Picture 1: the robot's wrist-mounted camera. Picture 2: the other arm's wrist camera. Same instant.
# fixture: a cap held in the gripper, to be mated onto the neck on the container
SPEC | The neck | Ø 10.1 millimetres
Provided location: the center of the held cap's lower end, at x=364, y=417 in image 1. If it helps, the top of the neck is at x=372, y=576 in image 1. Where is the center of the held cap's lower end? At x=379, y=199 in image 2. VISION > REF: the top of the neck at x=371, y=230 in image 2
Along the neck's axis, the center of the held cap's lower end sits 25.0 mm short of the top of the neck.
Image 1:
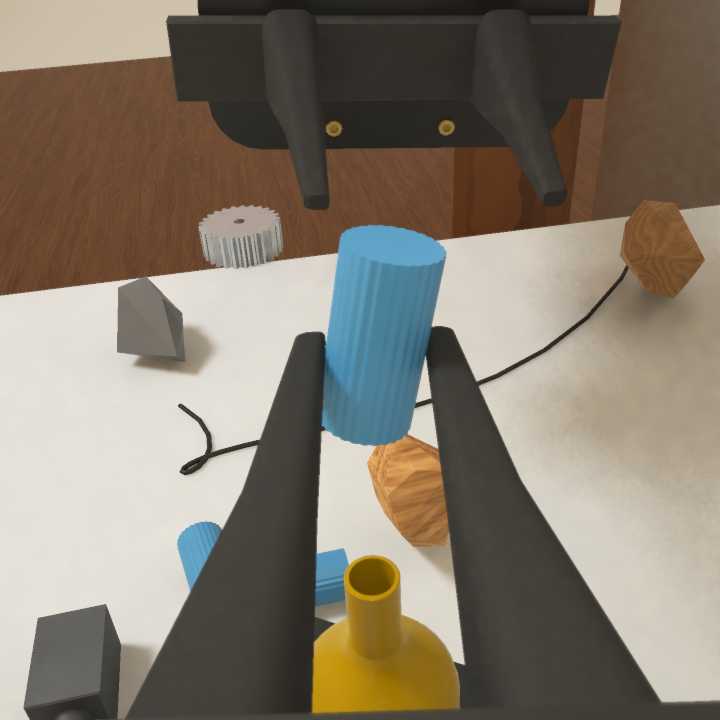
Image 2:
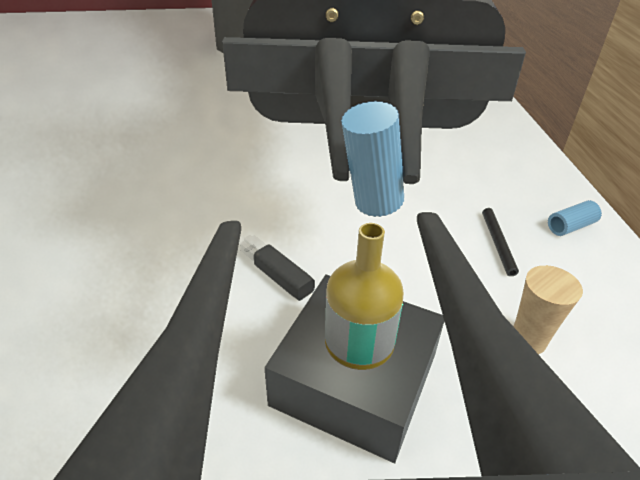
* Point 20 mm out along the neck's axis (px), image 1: x=367, y=494
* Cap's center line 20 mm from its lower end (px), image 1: x=381, y=314
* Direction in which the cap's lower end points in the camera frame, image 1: [-0.13, 0.86, 0.49]
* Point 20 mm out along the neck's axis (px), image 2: x=376, y=188
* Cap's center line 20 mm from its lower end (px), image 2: x=373, y=150
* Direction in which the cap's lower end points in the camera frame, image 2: [0.18, 0.69, 0.70]
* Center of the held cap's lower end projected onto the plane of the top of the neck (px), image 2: x=373, y=255
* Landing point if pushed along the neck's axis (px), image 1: x=369, y=519

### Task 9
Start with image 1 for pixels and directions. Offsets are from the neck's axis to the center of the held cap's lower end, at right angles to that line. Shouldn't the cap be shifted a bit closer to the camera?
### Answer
Yes

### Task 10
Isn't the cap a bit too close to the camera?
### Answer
No

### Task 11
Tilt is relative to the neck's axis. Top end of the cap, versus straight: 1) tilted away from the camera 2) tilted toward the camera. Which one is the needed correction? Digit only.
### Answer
2

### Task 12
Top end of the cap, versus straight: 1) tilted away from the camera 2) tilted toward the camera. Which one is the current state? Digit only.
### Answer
1

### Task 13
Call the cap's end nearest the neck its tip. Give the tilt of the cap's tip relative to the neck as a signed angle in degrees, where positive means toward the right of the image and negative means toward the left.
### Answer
-11°

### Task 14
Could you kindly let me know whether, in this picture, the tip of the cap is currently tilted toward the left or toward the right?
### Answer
The tip is tilted toward the left.

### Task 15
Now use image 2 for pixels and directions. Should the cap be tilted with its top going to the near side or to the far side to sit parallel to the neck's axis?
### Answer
Far side

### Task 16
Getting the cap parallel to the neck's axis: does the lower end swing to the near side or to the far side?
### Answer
Near side

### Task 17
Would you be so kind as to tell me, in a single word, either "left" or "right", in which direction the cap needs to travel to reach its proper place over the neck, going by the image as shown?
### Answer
left
